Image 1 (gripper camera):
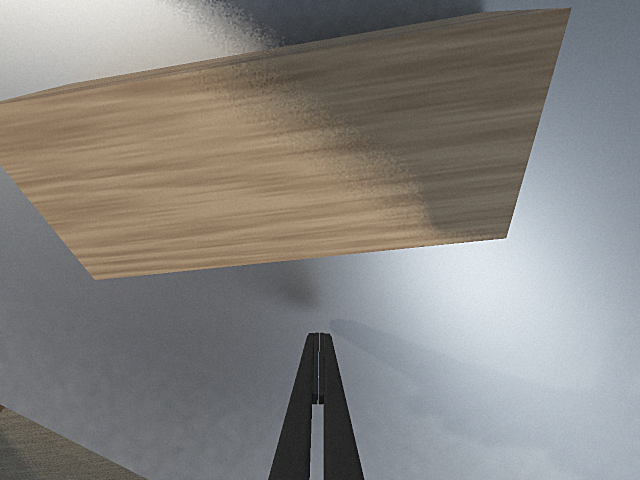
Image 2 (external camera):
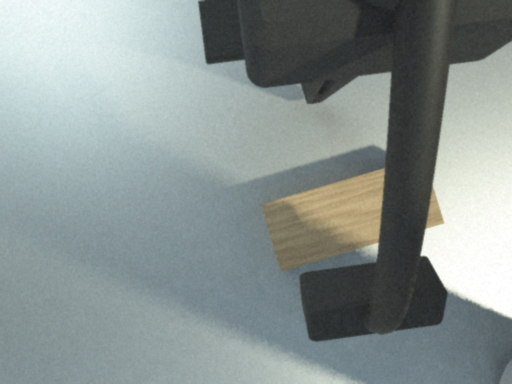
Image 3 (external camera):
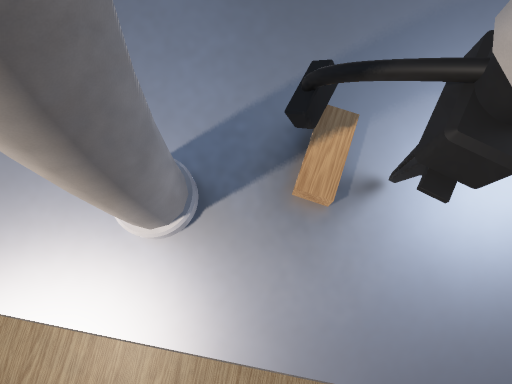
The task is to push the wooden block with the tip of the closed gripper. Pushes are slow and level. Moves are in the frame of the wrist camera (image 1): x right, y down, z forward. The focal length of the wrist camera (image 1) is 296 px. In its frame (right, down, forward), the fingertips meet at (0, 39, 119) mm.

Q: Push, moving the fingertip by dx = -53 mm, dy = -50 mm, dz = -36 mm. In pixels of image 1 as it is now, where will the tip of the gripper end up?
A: (131, 202)

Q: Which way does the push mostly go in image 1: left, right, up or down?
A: left

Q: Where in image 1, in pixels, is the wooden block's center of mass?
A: (274, 156)

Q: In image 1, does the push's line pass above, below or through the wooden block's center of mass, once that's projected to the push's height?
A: Below it

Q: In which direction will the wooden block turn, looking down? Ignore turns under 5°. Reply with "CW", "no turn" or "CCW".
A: CW

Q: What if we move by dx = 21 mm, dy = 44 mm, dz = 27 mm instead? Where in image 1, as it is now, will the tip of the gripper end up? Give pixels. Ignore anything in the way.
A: (362, 408)

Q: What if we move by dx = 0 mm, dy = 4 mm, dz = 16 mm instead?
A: (319, 334)

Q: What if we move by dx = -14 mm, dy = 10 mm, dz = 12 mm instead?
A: (286, 351)
